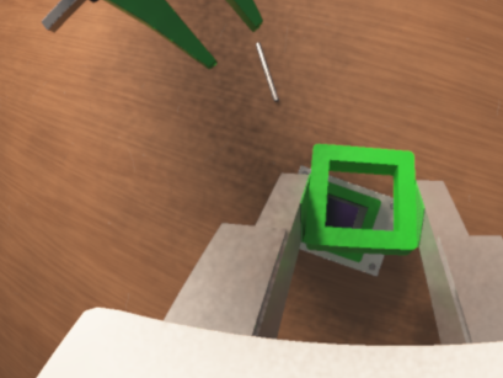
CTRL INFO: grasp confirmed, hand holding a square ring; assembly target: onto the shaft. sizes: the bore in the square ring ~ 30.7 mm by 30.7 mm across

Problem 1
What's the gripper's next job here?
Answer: Swing the square ring's tail end 5° left and 15° toward the bottom of the picture, pivoting on its lower end. Roll it 17° clockwise, as seen from its tail end. Move the square ring 12.0 mm left and 4.1 mm toward the bottom of the picture. Then guide it straight on.
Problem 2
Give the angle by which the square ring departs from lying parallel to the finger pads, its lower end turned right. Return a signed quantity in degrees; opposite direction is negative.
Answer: -4
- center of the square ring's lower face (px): (360, 204)
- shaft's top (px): (337, 218)
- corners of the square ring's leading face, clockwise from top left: (313, 155), (408, 163), (410, 255), (305, 250)
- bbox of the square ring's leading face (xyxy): [305, 155, 410, 255]
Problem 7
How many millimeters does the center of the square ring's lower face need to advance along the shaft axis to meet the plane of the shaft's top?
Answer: Hard to tell when looking along the axis: roughly 41 to 63 mm. A look from the side would help.
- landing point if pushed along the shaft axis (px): (358, 211)
